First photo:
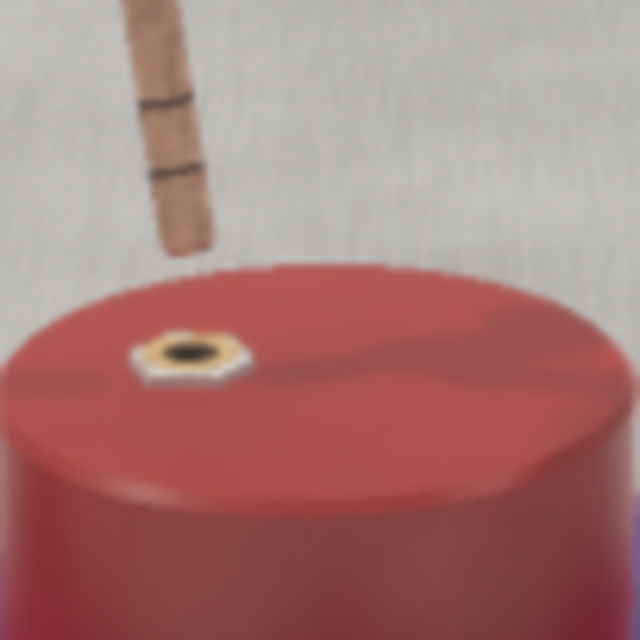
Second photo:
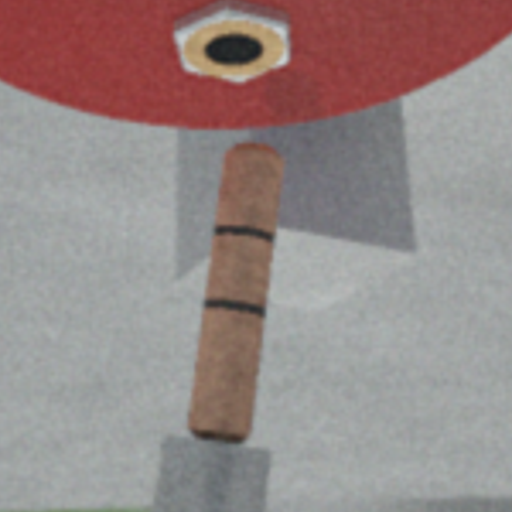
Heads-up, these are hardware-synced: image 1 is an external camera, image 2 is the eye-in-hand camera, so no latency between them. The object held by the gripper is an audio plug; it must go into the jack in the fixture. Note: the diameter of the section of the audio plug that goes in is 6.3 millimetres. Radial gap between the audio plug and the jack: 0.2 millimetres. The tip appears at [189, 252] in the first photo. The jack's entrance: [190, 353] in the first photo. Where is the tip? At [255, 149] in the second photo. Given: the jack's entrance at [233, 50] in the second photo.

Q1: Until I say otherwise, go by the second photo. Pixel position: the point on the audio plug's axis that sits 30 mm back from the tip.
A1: [217, 442]
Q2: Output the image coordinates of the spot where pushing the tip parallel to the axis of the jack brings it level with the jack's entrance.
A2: [252, 45]
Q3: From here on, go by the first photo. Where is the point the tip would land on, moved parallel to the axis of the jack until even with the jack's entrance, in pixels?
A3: [192, 360]
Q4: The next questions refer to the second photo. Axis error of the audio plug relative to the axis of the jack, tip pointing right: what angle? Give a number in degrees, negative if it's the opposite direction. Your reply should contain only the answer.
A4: 8
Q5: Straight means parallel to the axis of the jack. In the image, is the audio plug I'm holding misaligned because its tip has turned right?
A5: Yes
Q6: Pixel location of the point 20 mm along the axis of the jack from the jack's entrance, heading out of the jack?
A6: [236, 215]
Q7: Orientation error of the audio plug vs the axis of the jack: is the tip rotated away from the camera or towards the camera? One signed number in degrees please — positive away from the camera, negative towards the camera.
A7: -10
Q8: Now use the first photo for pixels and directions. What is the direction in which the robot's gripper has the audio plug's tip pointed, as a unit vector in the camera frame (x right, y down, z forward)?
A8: [0.18, 0.95, 0.27]
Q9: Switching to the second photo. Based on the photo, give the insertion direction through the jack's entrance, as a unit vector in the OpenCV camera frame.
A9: [0.00, -0.91, 0.41]
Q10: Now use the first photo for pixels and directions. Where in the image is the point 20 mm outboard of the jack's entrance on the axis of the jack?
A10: [186, 183]
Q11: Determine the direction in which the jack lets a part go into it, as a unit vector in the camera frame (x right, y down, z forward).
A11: [0.06, 0.89, 0.46]
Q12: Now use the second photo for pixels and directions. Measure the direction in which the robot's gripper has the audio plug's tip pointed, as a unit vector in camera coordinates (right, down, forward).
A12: [0.14, -0.96, 0.23]
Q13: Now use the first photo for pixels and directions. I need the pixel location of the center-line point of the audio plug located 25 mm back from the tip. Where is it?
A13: [154, 27]
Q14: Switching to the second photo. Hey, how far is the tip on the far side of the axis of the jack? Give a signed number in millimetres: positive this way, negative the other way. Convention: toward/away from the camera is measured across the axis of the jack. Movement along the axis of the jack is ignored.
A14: -0.7
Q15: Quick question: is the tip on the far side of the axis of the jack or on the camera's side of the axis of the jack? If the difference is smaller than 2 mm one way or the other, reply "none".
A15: none
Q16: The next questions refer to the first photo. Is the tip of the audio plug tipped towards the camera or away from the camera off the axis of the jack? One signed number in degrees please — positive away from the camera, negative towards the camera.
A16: -11
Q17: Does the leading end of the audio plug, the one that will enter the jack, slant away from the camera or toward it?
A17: toward
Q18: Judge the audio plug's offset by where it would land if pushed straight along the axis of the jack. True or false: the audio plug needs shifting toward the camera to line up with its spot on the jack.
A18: False
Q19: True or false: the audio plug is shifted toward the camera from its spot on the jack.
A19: True
